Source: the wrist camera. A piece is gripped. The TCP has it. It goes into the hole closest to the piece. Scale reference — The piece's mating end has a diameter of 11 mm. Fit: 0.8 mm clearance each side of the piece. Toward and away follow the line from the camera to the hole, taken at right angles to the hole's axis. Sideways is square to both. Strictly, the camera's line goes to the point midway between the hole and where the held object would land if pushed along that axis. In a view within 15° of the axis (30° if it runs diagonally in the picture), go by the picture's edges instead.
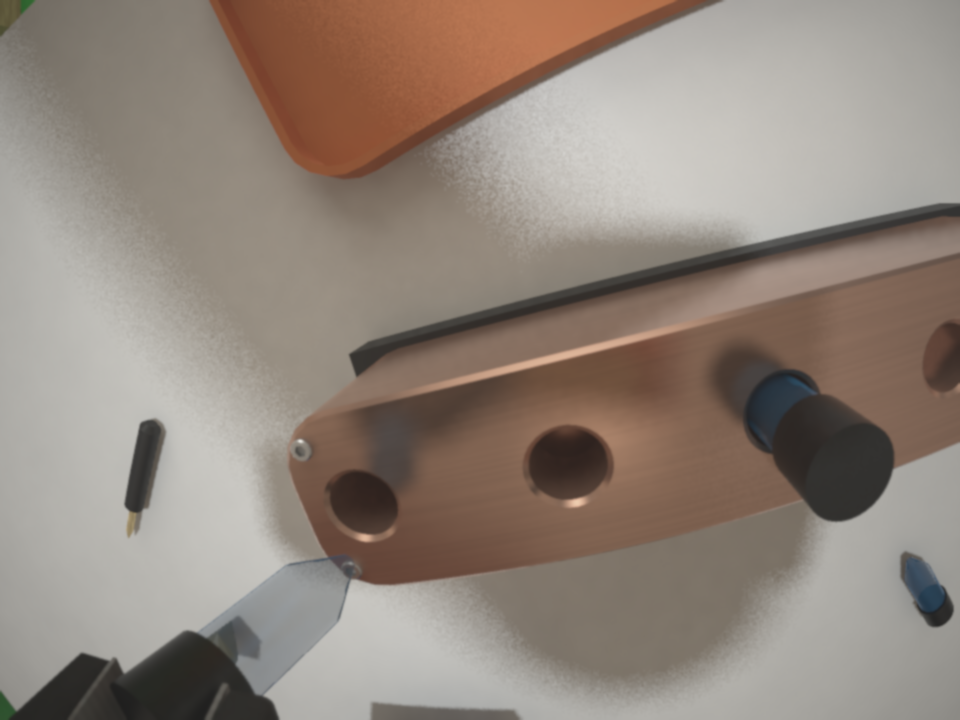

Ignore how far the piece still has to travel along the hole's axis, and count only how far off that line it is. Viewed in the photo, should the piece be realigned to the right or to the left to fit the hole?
Left

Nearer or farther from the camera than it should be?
farther

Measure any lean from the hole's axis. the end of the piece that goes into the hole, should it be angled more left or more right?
left

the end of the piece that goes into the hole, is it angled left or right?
right
